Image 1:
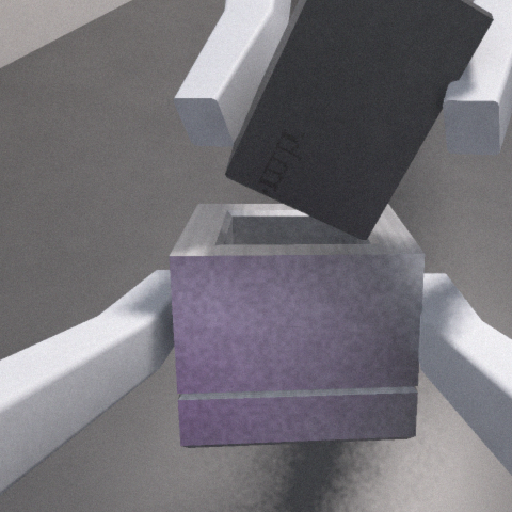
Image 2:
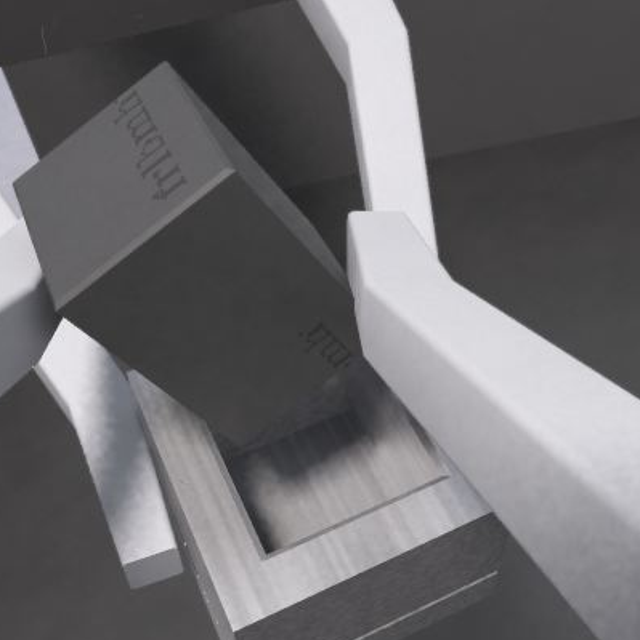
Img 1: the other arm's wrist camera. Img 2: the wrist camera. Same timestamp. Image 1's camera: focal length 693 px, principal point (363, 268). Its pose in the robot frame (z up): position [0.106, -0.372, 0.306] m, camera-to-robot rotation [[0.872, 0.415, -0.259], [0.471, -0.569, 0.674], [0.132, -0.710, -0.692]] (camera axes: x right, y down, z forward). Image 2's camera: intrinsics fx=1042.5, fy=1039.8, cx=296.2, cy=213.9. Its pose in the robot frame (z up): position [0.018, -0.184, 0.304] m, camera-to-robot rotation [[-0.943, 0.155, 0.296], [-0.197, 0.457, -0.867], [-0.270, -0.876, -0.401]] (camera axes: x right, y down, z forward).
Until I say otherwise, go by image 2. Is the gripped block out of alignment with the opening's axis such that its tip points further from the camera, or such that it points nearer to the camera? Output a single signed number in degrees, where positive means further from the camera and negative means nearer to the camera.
+2

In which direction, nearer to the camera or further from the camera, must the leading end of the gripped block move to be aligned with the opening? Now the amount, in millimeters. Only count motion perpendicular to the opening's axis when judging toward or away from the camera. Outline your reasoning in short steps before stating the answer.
Image 2: tip at (280, 332), opening at (314, 432)
Image 1: tip at (296, 185), opening at (296, 225)
Let g be the gap along the axis, d the offset away from image 2's camera, and s the offset to the right in image 2
s ≈ -3.8 mm
In image 2 it looks 12.9 mm out along the axis: 0.49 g + 0.87 d + 0.02 s = 12.9
In image 1 it looks 6.4 mm out along the axis: 0.97 g - 0.22 d + 0.08 s = 6.4
Solving: g = 9.1 mm, d = 9.8 mm
Final answer: 9.8 mm nearer

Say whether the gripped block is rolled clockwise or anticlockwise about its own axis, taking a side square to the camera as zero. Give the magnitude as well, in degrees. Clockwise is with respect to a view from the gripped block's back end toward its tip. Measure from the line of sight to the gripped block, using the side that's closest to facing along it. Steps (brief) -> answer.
Across its tip, its midline runs from (215, 382) to (346, 281)
Square to the camera, that would run from (223, 394) to (336, 271)
So it's rolled about 13° clockwise
Final answer: 13 degrees clockwise

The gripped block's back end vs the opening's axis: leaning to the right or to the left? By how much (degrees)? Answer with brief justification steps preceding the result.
Tip at (280, 332)
30 mm back along its center line: (146, 207)
If it were straight, that would be at (270, 175)
The difference has a component of 126.6 px to the left
At about 9.12 px/mm, that's 126.6 / 9.12 = 13.9 mm
Its back end leans asin(13.9 / 30) = 28° that way, so its tip points to the right
Final answer: 28 degrees left

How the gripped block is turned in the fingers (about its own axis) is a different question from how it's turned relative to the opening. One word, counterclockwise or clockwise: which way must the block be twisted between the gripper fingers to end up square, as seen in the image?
clockwise
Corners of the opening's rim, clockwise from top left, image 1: (232, 211), (357, 210), (373, 242), (221, 243)
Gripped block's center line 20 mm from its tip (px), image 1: (354, 72)
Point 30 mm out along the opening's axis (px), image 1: (295, 49)
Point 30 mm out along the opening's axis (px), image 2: (310, 296)
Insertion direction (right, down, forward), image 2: [0.02, 0.65, 0.76]
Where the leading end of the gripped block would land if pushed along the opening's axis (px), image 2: (282, 369)
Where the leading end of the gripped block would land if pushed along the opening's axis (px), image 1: (296, 240)

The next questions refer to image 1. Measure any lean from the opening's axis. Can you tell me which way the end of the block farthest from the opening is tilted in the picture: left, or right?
Right

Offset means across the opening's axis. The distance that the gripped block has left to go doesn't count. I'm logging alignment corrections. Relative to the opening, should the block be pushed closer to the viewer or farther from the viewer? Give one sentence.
It should be pushed farther from the viewer.
